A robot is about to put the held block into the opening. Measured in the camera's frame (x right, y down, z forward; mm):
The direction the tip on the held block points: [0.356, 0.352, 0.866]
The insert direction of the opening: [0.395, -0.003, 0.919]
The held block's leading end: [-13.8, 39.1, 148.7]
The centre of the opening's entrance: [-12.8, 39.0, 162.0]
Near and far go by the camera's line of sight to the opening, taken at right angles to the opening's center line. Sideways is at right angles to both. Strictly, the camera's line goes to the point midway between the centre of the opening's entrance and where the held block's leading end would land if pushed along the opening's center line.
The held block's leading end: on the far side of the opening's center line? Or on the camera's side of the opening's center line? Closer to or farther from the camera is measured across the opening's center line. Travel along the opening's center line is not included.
camera's side

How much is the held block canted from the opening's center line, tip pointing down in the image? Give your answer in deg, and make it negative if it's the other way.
18

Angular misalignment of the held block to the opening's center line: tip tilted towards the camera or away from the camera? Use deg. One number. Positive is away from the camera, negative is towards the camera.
11

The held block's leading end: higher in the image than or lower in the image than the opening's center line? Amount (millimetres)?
lower, 2.1 mm
